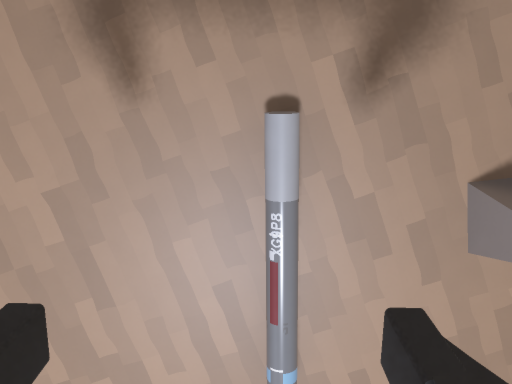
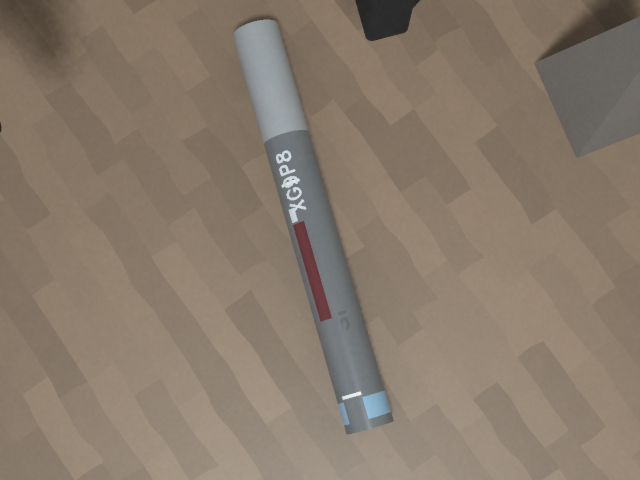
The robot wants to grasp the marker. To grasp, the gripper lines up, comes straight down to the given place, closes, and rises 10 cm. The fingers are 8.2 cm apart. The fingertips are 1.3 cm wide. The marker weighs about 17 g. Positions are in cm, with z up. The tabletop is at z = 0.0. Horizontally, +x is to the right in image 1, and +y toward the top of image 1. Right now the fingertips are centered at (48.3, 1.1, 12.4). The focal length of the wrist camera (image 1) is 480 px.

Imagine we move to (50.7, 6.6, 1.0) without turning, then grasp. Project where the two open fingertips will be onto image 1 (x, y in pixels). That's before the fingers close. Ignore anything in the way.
(198, 88) and (380, 90)

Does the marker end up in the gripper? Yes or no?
No
